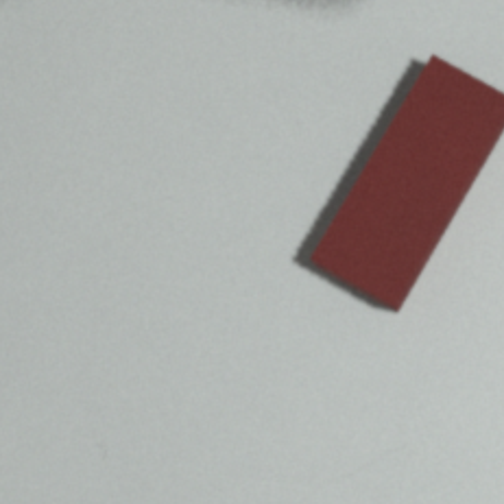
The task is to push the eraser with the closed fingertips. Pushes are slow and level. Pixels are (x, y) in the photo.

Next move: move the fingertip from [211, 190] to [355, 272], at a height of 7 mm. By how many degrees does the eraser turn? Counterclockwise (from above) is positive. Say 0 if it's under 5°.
26
